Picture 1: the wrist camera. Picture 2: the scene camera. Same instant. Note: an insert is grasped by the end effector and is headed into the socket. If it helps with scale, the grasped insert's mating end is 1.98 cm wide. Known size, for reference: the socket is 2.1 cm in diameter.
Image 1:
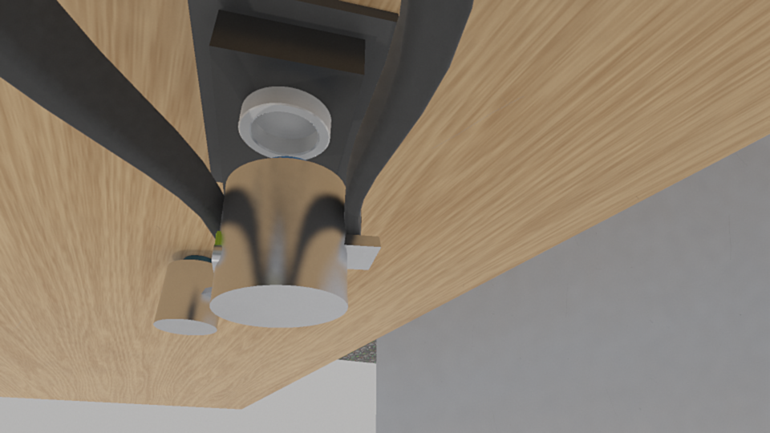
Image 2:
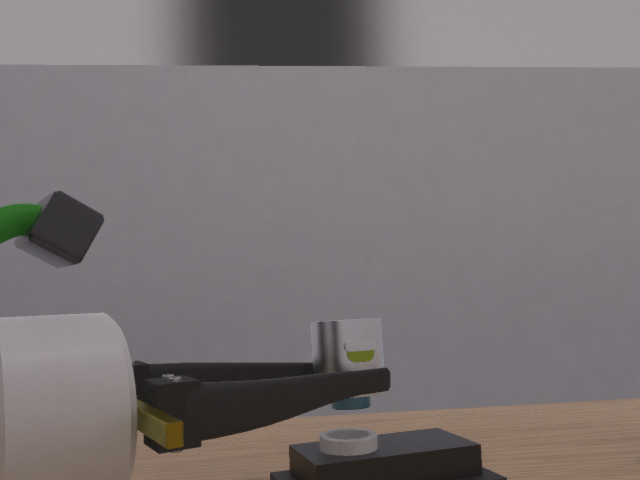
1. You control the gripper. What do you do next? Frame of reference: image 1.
Tilt the insert's rear end 3° left, pivoting on its tip. Move the insert 3 mm left and 3 mm towards the camera. Then guide it straight in.
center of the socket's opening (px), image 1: (284, 135)
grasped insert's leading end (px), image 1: (288, 174)
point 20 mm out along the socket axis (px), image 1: (277, 188)
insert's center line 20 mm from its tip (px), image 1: (285, 231)
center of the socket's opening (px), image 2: (348, 434)
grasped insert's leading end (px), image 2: (351, 407)
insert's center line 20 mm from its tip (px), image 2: (348, 366)
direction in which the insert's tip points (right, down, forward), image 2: [0.06, 0.99, -0.11]
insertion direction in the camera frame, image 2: [0.03, 1.00, -0.06]
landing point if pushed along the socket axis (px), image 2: (352, 432)
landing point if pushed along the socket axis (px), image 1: (292, 142)
